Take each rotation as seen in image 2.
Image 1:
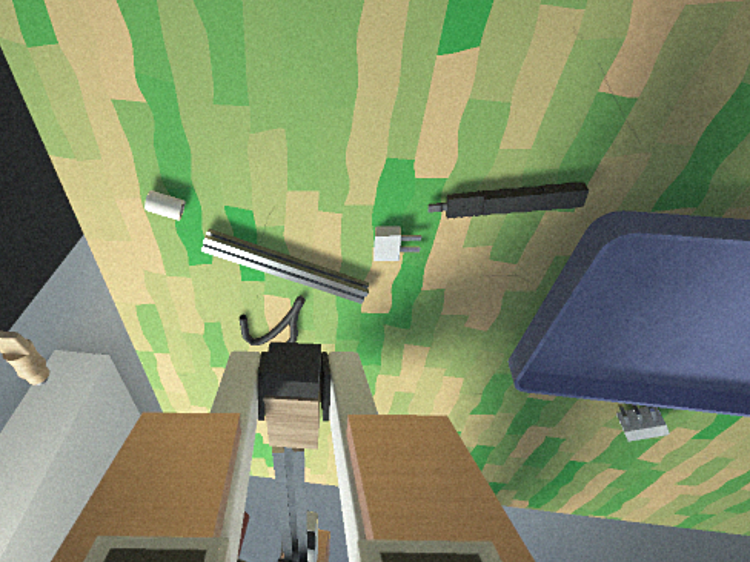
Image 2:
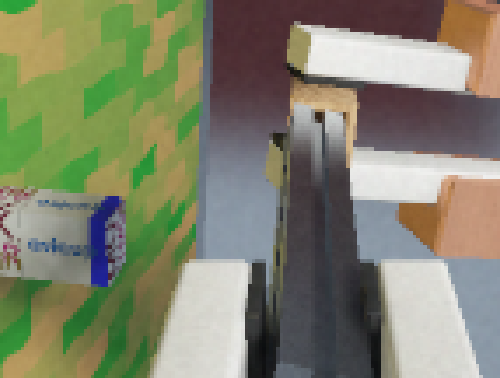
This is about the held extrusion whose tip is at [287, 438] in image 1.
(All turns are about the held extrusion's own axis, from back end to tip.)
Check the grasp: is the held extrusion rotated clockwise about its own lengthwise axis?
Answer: yes
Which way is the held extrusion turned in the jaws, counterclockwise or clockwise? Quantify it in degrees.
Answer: clockwise, 15°
